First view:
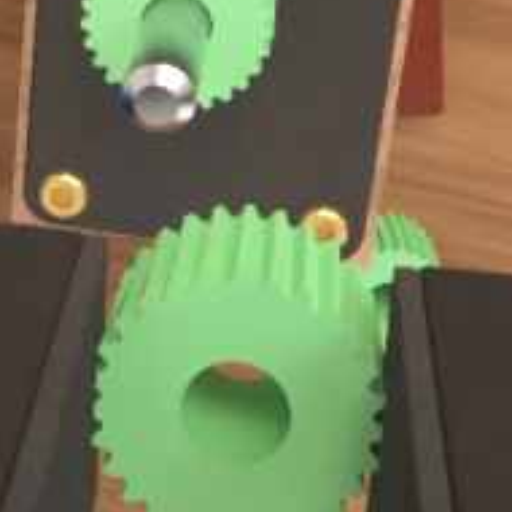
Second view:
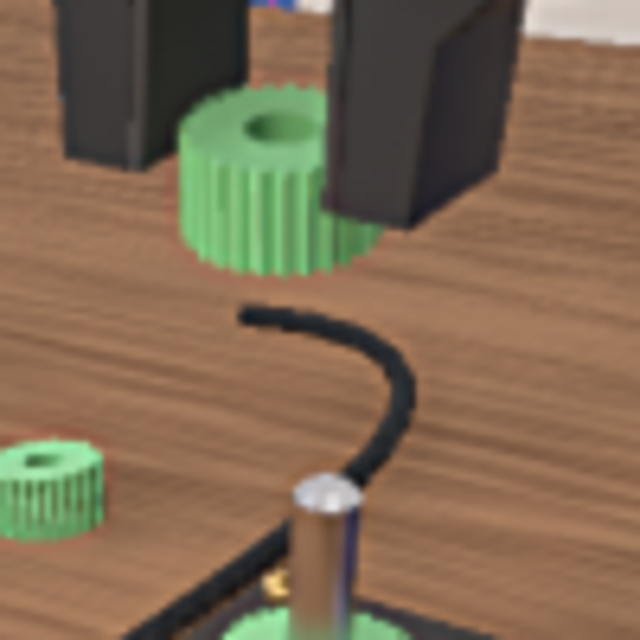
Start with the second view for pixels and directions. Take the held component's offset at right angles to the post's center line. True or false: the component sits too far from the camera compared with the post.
True
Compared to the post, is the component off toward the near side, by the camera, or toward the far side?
Toward the far side, 10.8 mm.
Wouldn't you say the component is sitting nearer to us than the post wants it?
No
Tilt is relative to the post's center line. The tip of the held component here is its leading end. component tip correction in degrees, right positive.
-2.4
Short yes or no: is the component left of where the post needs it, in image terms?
Yes
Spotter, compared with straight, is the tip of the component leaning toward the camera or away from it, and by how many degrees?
Away from the camera, 8.1°
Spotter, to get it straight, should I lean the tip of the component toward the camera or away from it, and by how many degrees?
Toward the camera, 8.1°
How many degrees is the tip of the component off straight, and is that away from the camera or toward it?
8.1°, away from the camera
